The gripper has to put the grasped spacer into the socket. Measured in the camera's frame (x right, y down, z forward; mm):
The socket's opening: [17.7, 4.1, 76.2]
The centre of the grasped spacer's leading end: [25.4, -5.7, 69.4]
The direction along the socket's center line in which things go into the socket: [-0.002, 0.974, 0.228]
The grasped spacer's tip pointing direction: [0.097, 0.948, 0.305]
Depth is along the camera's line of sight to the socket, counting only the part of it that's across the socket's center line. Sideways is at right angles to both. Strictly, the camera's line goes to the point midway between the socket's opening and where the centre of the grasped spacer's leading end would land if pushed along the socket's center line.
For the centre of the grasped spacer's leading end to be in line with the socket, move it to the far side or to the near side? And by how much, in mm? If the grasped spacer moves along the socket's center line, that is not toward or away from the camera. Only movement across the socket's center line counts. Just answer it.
far side, 1.9 mm

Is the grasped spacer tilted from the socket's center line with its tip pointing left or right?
right

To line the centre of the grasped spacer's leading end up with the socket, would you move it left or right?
left

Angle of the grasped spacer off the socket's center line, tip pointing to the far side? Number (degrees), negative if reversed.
6
